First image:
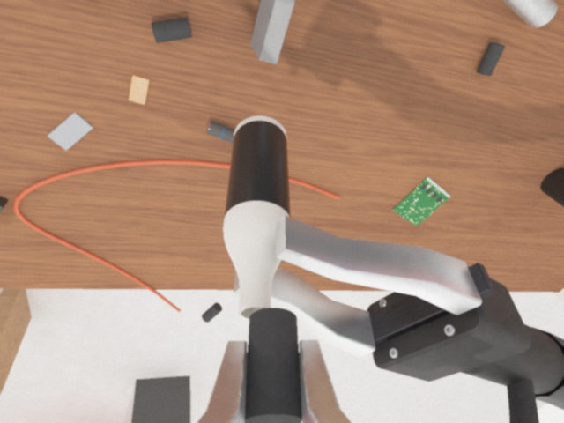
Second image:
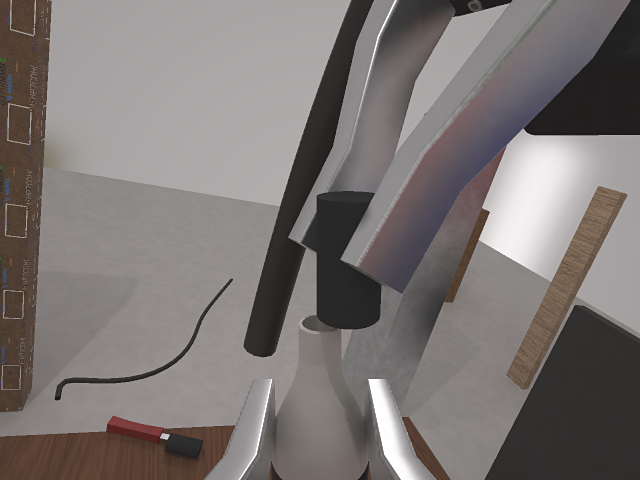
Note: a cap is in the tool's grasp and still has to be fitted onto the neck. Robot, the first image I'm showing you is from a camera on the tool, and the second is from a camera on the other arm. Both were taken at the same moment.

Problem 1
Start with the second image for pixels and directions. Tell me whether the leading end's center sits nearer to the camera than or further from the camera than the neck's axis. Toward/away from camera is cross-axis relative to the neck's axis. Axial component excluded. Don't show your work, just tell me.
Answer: Nearer
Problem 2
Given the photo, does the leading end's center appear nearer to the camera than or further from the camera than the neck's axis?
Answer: Nearer
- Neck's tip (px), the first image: (254, 313)
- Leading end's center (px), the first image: (273, 318)
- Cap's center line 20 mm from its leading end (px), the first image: (273, 380)
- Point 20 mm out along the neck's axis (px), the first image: (252, 372)
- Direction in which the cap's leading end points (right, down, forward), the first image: [-0.02, -0.75, 0.66]
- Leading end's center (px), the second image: (348, 315)
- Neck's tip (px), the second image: (319, 322)
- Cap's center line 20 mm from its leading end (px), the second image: (349, 241)
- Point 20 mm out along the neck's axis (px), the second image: (319, 251)
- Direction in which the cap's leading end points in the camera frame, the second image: [0.00, 0.96, 0.27]
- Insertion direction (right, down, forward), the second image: [0.00, 0.96, 0.27]
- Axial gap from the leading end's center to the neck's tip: 4 mm
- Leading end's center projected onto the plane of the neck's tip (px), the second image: (347, 328)
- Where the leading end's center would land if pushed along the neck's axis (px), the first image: (273, 308)
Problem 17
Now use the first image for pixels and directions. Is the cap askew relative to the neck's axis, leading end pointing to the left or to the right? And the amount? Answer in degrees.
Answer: 0°
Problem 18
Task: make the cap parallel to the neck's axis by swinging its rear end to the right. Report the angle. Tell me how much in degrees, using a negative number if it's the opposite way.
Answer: 0
